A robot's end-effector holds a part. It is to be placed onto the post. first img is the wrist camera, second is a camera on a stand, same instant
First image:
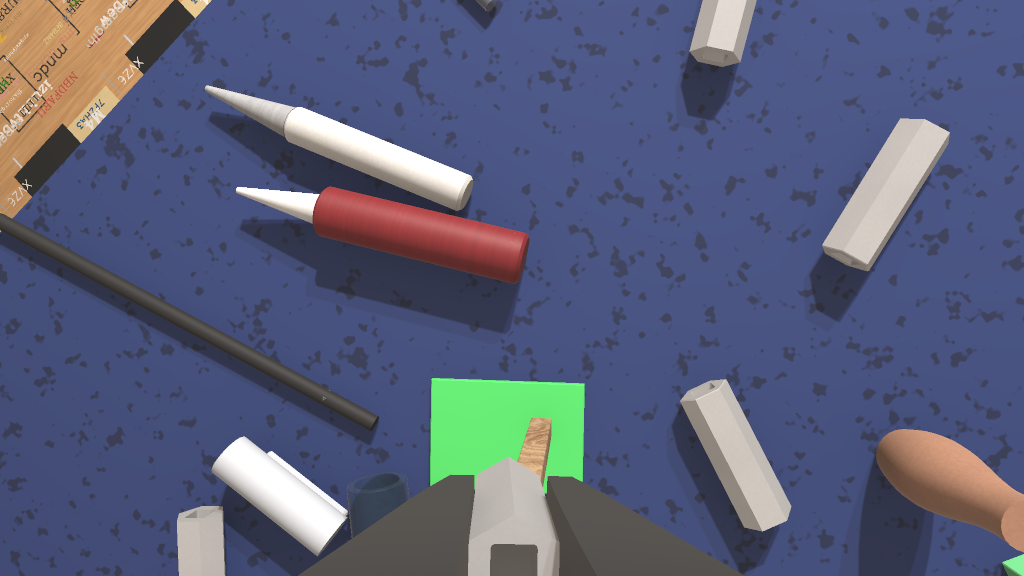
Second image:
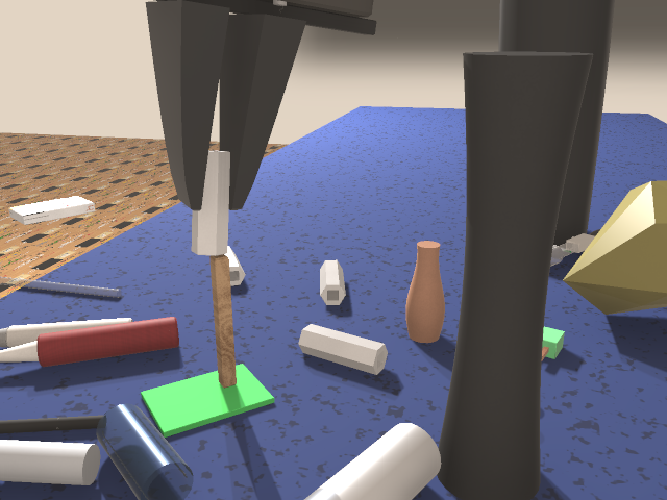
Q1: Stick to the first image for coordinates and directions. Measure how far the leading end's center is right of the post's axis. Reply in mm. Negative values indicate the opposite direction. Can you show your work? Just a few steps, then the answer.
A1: Leading end at (507, 492), post at (524, 500)
Gap along the axis ≈ 1.3 mm
Pushed straight on, it lands at (508, 490)
Its miss has a component of 17.8 px left
Scale that way ≈ 4.73 px/mm
Offset = 17.8 / 4.73 = 3.8 mm
Final answer: -3.8
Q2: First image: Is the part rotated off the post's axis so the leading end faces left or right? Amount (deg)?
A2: 6 deg left
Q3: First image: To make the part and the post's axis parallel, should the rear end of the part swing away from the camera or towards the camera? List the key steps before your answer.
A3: If it were straight, the part would be seen about 21° from end-on
It's seen about 14° from end-on
Its rear end leans 21 - 14 = 7° towards the camera, so its leading end points away from the camera
Final answer: Away
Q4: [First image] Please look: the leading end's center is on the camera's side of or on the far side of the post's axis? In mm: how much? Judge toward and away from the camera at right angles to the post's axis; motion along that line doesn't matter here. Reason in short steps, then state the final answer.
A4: The first image: leading end at (507, 492), post at (524, 500)
The second image: leading end at (209, 252), post at (219, 255)
Let g be the gap along the axis, d the offset away from the first image's camera, and s the offset to the right in the first image
s ≈ -3.8 mm
In the first image it looks -0.7 mm out along the axis: 0.36 g + 0.93 d + 0.04 s = -0.7
In the second image it looks 1.5 mm out along the axis: 0.94 g - 0.33 d + 0.03 s = 1.5
Solving: g = 1.3 mm, d = -1.1 mm
Final answer: 1.1 mm to the camera's side
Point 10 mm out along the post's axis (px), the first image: (519, 519)
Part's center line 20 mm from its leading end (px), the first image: (510, 521)
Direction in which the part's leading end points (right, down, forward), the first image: [-0.03, 0.08, 1.00]
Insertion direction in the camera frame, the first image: [0.10, -0.02, 0.99]
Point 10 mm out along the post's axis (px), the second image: (217, 232)
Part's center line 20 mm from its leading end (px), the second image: (210, 204)
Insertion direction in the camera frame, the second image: [0.00, 0.94, 0.33]
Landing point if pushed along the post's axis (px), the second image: (209, 255)
